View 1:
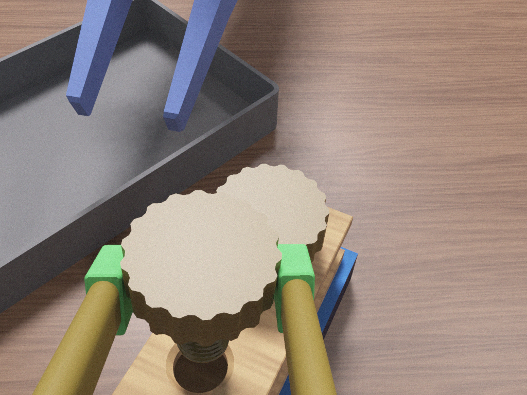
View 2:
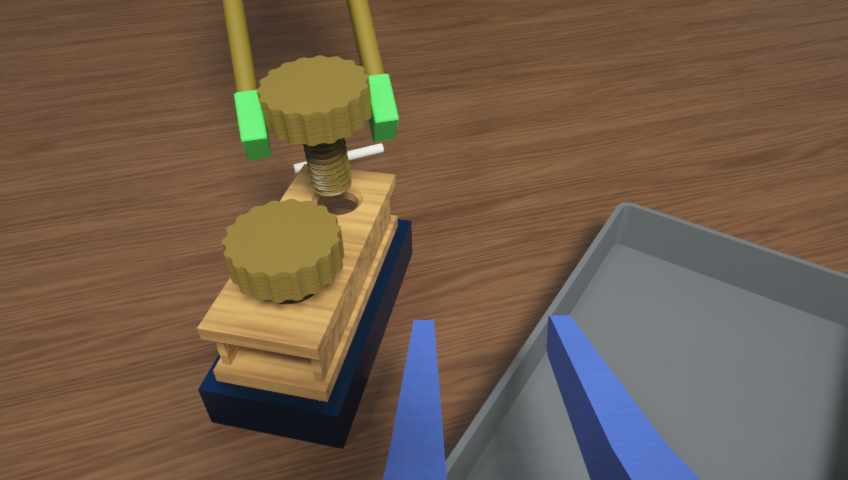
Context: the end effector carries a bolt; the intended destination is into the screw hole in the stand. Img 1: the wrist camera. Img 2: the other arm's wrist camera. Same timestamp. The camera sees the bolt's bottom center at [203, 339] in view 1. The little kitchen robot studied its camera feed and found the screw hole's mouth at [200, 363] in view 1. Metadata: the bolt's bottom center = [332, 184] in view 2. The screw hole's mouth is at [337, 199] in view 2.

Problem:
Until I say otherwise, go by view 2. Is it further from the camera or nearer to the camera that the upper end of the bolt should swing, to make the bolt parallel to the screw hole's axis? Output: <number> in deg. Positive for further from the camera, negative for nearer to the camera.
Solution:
+4
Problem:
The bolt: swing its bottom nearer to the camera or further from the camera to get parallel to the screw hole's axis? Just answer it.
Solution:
nearer
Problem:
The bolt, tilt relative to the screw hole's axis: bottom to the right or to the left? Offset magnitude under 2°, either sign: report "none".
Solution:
right
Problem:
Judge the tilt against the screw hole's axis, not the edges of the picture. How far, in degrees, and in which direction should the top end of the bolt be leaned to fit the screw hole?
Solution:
3° to the right
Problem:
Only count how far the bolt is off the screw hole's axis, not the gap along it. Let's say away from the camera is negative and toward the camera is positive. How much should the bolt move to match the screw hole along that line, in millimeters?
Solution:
-3.4 mm
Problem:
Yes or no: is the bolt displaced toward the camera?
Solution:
Yes
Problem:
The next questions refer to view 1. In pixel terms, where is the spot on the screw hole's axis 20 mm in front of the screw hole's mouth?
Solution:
[195, 335]
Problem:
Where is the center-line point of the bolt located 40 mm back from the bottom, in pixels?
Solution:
[202, 261]
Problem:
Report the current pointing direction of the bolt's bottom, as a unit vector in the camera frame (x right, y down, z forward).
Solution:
[-0.08, 0.66, 0.75]
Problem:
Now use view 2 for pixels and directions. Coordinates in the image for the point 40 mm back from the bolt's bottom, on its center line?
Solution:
[315, 95]
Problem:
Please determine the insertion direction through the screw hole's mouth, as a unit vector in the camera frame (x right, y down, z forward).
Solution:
[0.01, 0.75, 0.66]
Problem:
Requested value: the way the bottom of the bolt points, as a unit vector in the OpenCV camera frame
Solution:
[0.04, 0.71, 0.71]
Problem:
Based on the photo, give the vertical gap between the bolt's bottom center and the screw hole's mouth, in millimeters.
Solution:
10.0 mm
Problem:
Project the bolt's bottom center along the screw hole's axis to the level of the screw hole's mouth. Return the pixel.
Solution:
[334, 204]
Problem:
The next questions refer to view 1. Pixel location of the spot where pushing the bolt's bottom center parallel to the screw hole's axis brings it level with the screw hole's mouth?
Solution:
[204, 353]
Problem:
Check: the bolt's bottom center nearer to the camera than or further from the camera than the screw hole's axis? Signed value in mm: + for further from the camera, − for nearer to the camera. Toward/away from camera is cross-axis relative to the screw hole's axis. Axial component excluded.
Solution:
+3.0
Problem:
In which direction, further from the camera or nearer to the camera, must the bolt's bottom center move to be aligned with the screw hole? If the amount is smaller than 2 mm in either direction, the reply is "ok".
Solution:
nearer
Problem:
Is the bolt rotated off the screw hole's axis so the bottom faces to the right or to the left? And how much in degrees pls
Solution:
left, 3°
